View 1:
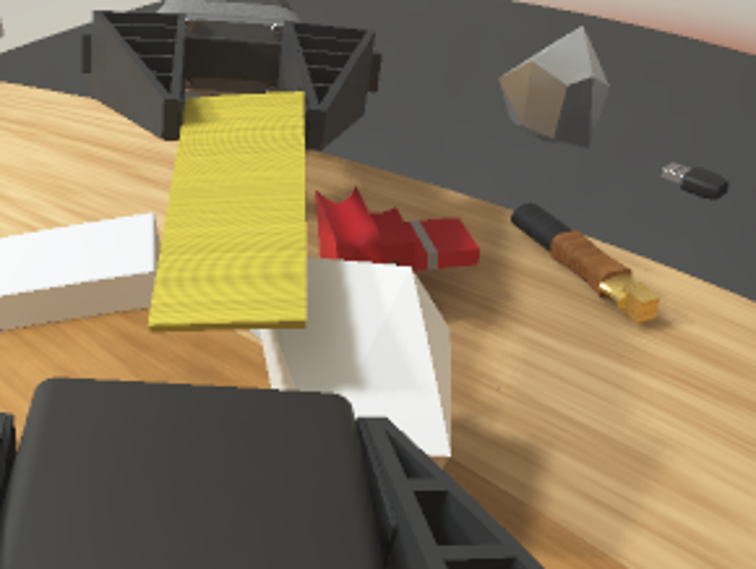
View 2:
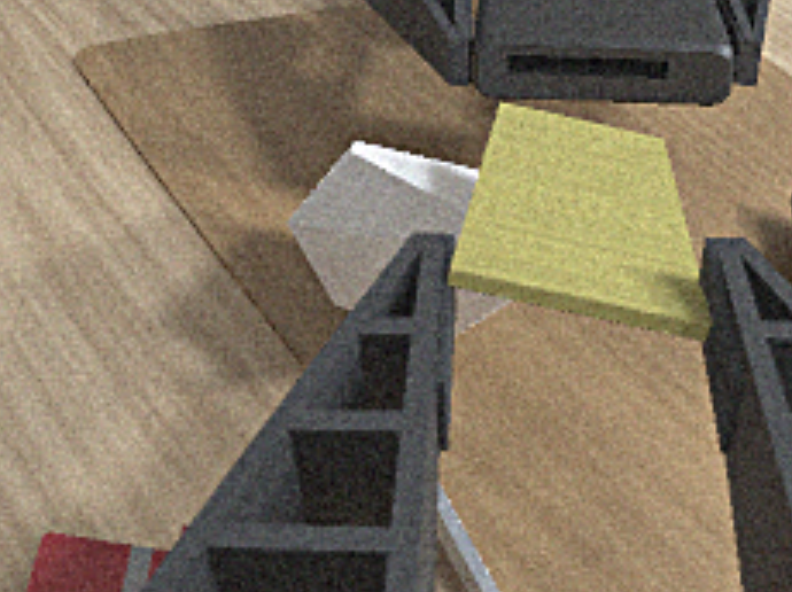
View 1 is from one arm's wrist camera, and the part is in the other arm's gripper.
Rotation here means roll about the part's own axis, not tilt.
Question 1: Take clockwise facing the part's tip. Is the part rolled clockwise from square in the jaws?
No
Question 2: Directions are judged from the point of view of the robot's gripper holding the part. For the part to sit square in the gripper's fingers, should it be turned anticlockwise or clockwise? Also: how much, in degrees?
Anticlockwise, 11°
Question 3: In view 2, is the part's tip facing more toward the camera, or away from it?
Away
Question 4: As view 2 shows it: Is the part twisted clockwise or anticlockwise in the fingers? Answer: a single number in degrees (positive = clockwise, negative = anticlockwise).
+11
